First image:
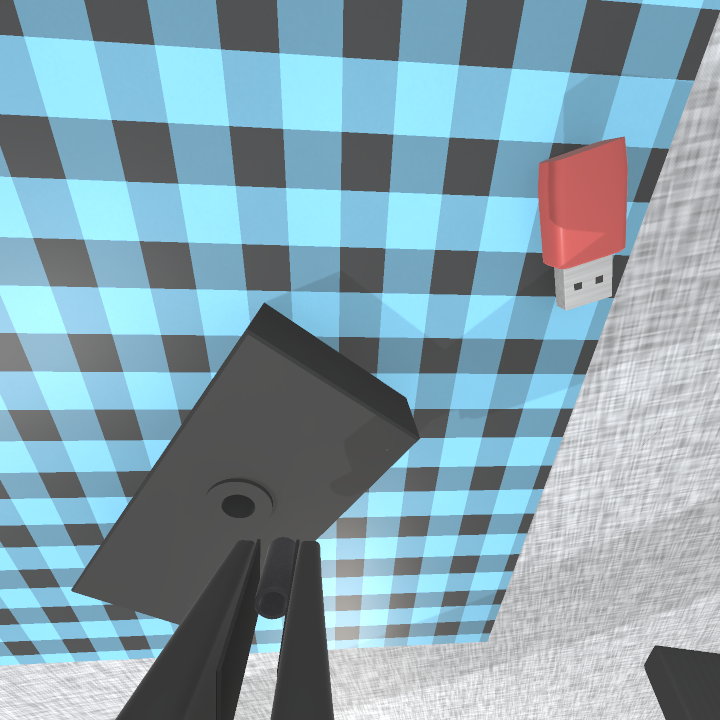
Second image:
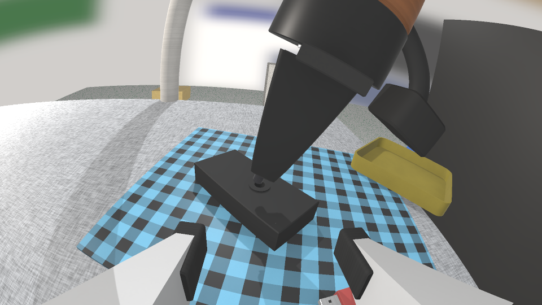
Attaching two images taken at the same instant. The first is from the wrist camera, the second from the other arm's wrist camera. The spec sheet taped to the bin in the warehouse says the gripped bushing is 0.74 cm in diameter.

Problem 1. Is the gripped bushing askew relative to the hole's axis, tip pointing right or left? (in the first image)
Right

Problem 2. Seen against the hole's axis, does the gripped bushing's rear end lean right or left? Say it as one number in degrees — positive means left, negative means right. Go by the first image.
3

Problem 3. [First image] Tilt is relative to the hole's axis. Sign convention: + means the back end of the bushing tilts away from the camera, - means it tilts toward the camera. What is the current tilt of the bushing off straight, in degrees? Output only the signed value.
-17

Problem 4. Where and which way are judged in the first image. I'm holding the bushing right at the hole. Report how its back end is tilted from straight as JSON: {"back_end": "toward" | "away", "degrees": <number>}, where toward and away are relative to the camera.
{"back_end": "toward", "degrees": 17}

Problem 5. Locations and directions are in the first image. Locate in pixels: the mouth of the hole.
(238, 506)

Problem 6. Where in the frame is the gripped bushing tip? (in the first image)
(283, 551)

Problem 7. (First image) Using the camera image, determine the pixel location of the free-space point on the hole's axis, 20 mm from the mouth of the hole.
(216, 579)

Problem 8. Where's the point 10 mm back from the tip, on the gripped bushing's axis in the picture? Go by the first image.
(277, 582)

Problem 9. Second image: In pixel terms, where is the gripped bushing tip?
(257, 180)

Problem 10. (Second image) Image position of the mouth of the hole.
(259, 184)

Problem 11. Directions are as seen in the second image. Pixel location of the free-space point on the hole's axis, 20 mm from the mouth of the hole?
(262, 163)

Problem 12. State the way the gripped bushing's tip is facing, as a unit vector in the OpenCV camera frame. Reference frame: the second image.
[-0.41, 0.78, 0.46]

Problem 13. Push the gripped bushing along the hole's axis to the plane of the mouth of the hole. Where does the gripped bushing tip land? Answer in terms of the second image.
(255, 194)

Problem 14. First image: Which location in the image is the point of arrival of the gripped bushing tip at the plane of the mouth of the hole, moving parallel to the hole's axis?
(289, 507)

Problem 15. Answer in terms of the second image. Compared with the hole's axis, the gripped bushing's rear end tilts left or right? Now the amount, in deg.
Right, 17°

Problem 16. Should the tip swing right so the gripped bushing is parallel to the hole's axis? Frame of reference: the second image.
Yes
